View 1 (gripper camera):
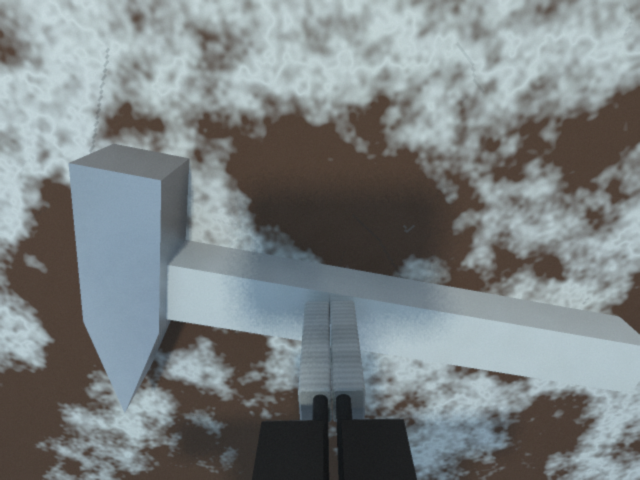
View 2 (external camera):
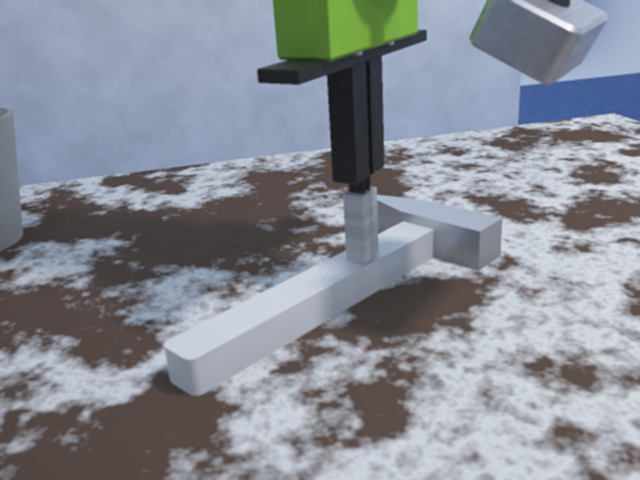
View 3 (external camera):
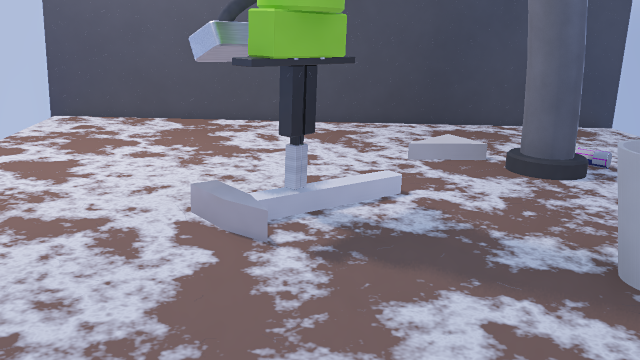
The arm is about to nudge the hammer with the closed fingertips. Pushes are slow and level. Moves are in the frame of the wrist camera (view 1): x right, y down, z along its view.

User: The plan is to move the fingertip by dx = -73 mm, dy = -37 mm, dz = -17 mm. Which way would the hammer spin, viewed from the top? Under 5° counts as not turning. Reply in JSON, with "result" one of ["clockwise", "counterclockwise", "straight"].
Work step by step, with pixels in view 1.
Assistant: The push goes from [329, 315] to [83, 201].
In view 1, it goes mostly left.
The center of mass is at [169, 274]. Projected to the push's height, it's at [160, 287].
The push's line passes above the center of mass.
Pushing left, above the center of mass, turns it counterclockwise.
Answer: {"result": "counterclockwise"}
